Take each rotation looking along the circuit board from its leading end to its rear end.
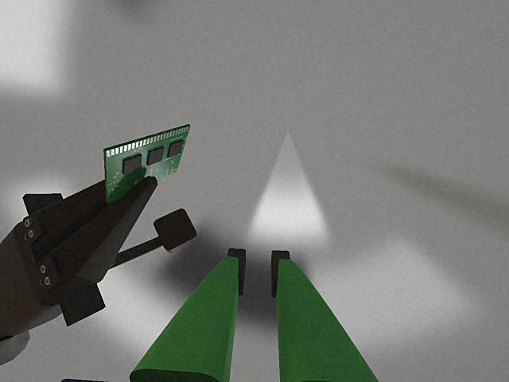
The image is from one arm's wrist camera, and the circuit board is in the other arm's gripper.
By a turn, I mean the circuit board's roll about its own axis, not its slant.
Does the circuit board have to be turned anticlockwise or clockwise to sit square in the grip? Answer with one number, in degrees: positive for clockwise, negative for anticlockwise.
13
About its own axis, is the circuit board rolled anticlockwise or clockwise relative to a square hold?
anticlockwise
